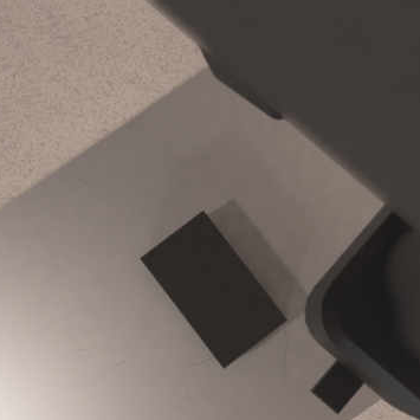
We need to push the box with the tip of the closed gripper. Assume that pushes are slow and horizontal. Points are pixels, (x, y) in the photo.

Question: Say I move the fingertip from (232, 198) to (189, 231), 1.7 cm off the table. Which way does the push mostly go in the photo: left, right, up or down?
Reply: left

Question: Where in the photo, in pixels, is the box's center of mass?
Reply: (213, 290)

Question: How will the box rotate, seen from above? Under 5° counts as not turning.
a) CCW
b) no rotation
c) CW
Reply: a
